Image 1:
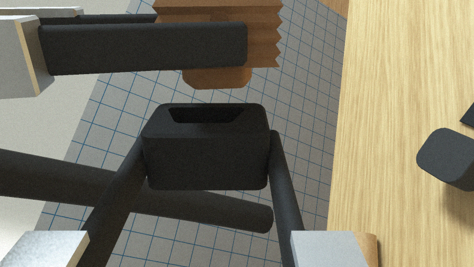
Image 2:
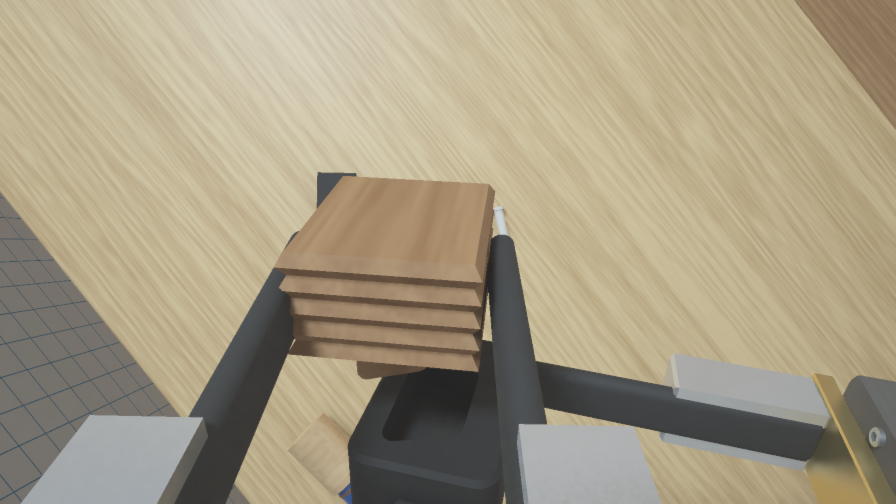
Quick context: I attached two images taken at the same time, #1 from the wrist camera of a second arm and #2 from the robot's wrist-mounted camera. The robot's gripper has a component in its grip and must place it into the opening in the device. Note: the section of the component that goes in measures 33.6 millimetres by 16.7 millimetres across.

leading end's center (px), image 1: (218, 84)
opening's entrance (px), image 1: (205, 114)
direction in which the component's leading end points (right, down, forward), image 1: [0.00, 0.91, 0.42]
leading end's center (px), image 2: (403, 341)
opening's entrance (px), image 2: (436, 395)
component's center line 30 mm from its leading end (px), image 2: (399, 240)
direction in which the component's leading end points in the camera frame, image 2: [-0.01, 0.88, 0.48]
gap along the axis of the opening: 11.0 mm
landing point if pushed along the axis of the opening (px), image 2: (403, 373)
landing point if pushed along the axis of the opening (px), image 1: (219, 106)
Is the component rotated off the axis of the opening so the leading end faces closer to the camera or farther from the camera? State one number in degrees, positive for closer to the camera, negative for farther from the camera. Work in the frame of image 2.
0
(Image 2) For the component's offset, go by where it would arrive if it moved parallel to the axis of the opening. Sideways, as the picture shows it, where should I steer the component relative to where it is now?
Further right
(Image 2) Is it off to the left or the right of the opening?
left
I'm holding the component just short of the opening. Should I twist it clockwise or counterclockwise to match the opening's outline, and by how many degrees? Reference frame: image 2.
Clockwise, 7 degrees.
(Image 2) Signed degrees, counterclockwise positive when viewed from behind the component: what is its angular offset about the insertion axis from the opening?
+7
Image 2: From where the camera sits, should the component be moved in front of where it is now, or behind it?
in front
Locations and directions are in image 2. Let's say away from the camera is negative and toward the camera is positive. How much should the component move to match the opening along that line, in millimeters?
+8.5 mm
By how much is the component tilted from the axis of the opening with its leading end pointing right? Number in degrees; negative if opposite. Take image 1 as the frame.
0
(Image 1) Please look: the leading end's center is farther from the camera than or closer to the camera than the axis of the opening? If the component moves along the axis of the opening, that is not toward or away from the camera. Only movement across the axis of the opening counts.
farther
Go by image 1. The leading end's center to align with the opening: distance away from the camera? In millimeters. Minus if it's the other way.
-10.1
